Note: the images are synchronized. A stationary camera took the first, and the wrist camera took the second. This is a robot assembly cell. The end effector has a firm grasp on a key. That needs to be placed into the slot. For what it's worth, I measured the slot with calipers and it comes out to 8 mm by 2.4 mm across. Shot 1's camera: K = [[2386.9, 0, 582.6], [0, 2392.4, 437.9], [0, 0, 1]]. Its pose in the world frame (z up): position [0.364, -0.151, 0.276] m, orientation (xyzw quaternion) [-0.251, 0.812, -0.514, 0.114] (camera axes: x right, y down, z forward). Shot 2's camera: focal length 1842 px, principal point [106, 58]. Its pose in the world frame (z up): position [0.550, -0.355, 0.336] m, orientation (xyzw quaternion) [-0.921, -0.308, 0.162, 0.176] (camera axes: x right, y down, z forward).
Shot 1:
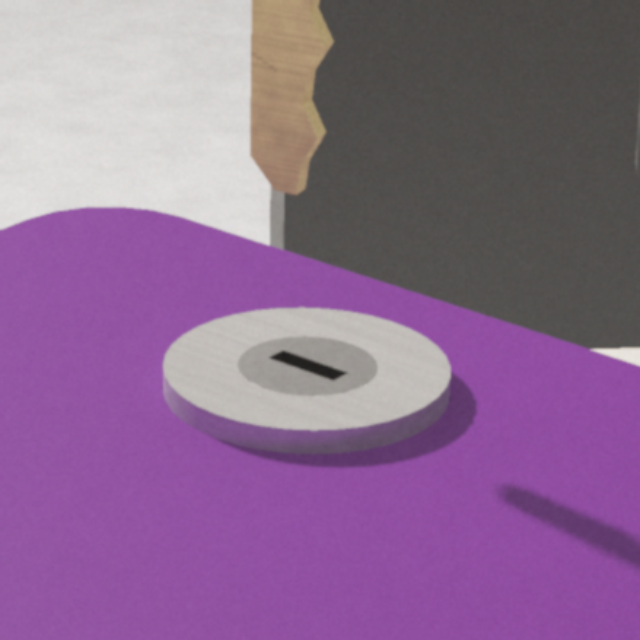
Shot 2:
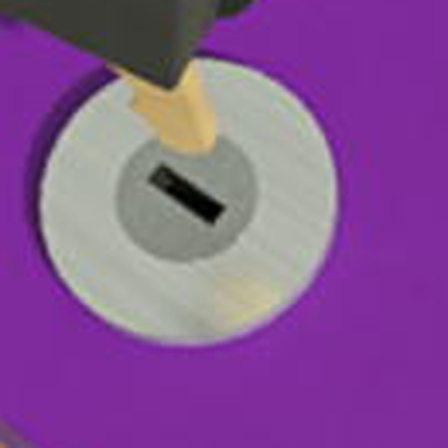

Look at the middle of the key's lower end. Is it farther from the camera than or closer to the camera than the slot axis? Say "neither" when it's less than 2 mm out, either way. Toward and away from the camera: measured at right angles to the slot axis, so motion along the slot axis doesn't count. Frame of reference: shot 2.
closer

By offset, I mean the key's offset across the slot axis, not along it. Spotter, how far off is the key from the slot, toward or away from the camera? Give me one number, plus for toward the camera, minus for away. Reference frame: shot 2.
+2.4 mm

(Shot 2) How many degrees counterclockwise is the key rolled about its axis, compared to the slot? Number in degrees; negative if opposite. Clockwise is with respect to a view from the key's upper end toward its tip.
12

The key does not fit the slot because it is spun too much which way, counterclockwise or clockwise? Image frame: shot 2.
counterclockwise
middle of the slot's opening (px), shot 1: [308, 365]
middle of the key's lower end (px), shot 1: [289, 189]
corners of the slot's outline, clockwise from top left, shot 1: [267, 358], [283, 350], [348, 373], [333, 381]
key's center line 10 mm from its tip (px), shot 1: [291, 88]
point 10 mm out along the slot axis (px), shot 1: [310, 270]
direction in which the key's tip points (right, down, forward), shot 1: [-0.07, 0.89, 0.45]
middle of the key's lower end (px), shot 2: [178, 138]
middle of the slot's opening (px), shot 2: [186, 194]
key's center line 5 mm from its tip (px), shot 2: [169, 115]
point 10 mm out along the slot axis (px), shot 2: [169, 153]
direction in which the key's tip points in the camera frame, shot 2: [0.19, 0.42, 0.89]
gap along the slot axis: 17.5 mm
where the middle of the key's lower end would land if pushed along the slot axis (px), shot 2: [208, 211]
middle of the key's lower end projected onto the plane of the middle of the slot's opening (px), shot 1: [286, 357]
